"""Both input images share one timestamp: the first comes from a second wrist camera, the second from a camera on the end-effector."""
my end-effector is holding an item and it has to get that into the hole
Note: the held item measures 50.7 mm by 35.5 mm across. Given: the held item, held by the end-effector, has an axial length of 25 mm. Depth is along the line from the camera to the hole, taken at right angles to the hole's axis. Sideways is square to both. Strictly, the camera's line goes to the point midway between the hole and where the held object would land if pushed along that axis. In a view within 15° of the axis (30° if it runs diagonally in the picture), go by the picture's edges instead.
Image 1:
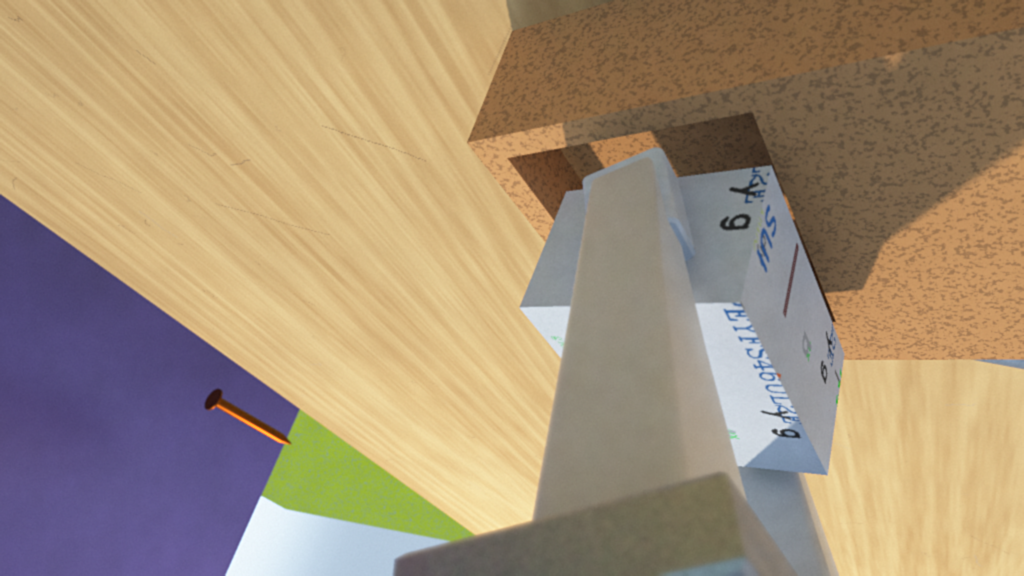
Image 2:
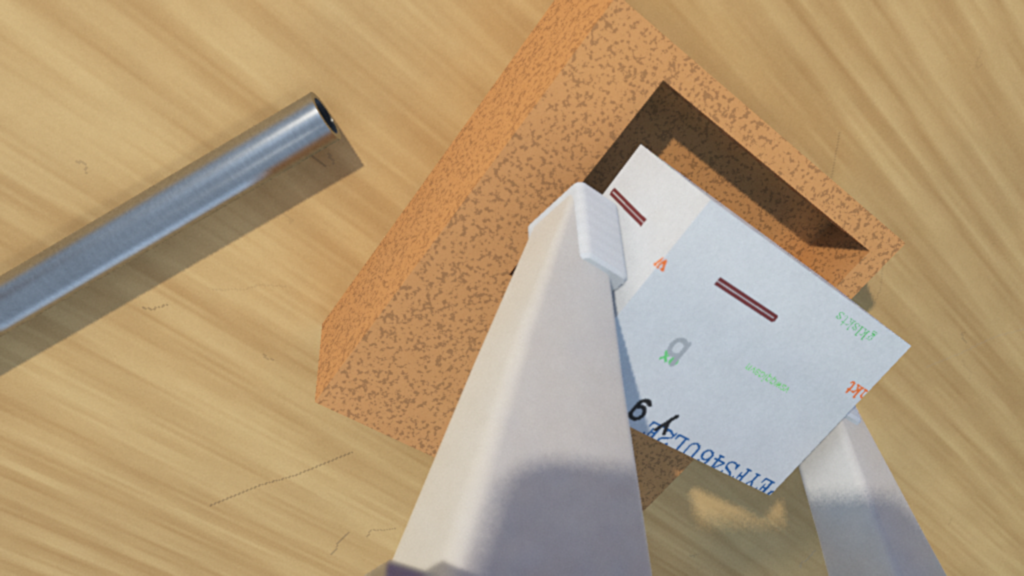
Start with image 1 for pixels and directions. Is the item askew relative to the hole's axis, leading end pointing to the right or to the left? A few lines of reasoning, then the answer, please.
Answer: Leading end at (710, 276)
10 mm back along its center line: (699, 321)
If it were straight, that would be at (702, 323)
The difference has a component of 3.8 px to the left
At about 5.89 px/mm, that's 3.8 / 5.89 = 0.6 mm
Its tail end leans asin(0.6 / 10) = 3° that way, so its leading end points to the right
Answer: Right

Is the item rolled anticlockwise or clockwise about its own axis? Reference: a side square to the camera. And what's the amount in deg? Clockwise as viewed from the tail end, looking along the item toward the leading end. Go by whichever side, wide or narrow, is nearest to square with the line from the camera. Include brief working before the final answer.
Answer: Across its leading end, its midline runs from (623, 279) to (812, 271)
Square to the camera, that would run from (615, 253) to (812, 300)
So it's rolled about 27° anticlockwise
Answer: 27° anticlockwise

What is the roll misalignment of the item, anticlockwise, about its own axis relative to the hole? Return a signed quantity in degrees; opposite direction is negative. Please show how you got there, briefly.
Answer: Across its leading end, its midline runs from (623, 279) to (812, 271)
Matched to the hole, that would run from (623, 278) to (812, 272)
So it's rolled about 1° anticlockwise
Answer: 1

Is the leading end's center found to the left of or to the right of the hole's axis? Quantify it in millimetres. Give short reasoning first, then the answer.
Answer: Leading end at (710, 276), hole at (680, 244)
Gap along the axis ≈ 5.8 mm
Pushed straight in, it lands at (715, 250)
Its miss has a component of 35.6 px to the right
Scale that way ≈ 5.51 px/mm
Offset = 35.6 / 5.51 = 6.5 mm
Answer: 6.5 mm right

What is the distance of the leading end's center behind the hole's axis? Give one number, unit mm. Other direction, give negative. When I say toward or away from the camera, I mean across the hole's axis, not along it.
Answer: -0.1

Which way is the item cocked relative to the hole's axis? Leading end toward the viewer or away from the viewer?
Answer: Away

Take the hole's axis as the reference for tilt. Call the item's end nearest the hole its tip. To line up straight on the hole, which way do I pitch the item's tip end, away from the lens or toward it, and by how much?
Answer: Toward the lens, 2°
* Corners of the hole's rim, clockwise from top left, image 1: (507, 158), (752, 112), (836, 322), (634, 328)
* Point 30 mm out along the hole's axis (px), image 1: (651, 387)
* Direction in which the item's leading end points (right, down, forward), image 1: [0.33, -0.80, 0.50]
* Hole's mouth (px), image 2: (696, 262)
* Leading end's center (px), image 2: (677, 293)
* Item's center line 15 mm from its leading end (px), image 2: (714, 334)
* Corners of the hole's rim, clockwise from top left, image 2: (663, 80), (869, 251), (722, 404), (508, 274)
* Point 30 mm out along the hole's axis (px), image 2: (768, 345)
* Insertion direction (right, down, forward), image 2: [-0.17, -0.47, 0.87]
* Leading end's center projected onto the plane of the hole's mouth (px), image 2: (666, 278)

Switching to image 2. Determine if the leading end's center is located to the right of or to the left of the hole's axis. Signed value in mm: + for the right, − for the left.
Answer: -6.4

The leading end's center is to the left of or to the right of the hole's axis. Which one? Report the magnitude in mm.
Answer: 6.4 mm left

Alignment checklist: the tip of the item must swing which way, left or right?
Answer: right

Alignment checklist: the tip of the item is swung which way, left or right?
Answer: left
